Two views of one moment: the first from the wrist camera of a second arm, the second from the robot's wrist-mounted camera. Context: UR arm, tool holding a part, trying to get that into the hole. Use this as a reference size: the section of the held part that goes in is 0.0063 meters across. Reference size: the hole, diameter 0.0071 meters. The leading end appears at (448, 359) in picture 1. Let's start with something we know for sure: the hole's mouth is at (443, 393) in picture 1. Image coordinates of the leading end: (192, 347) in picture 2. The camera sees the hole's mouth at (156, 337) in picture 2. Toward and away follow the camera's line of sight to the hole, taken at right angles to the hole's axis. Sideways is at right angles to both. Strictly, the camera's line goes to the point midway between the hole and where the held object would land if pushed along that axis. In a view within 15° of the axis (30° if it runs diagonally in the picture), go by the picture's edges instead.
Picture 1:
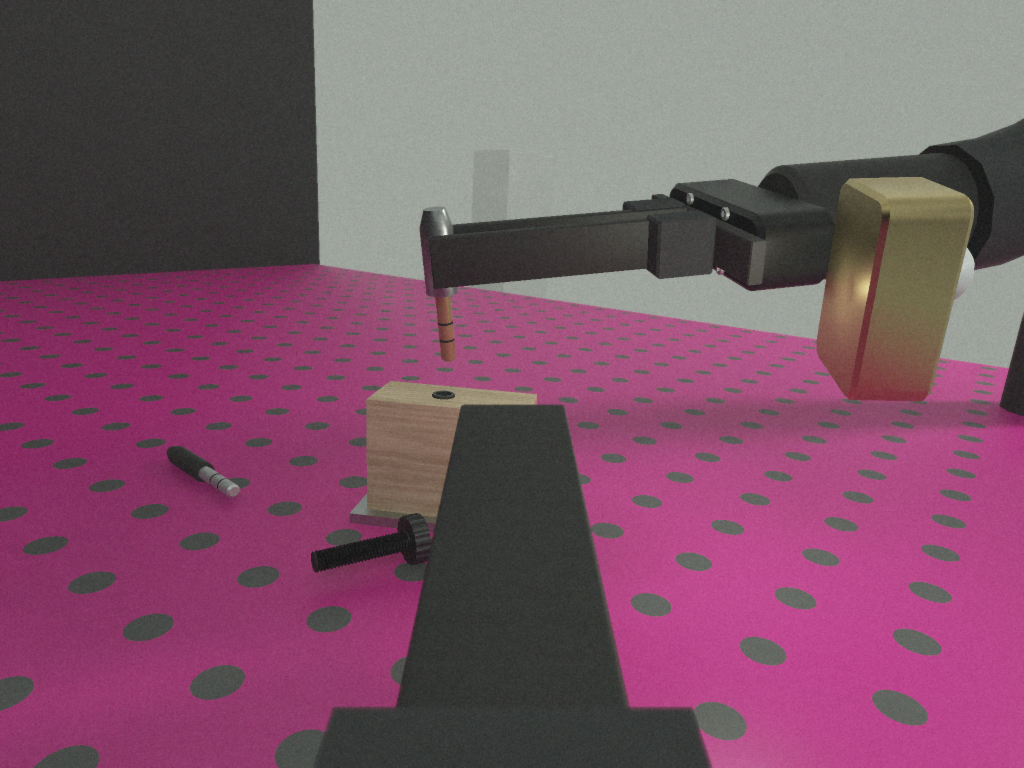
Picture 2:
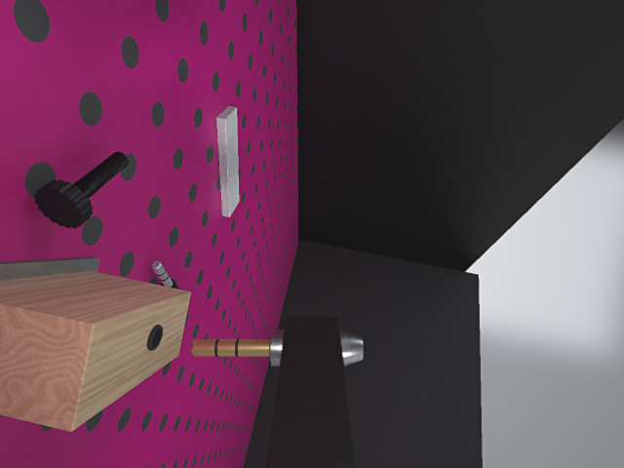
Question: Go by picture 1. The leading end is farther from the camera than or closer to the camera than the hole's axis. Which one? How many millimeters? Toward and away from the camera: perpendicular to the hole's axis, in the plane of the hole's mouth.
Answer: 0.4 mm closer
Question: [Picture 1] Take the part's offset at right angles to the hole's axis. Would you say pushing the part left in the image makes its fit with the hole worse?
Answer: No
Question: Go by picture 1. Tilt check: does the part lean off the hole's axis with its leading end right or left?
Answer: Right
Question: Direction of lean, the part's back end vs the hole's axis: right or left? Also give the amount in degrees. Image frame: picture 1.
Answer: 6° left
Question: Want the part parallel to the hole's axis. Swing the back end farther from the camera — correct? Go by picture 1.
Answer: Yes
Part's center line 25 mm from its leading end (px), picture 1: (443, 303)
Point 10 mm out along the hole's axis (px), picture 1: (444, 371)
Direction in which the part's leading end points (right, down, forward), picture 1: [0.05, 0.90, 0.43]
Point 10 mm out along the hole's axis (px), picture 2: (181, 343)
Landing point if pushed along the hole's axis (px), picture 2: (154, 339)
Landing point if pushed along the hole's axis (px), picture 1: (448, 394)
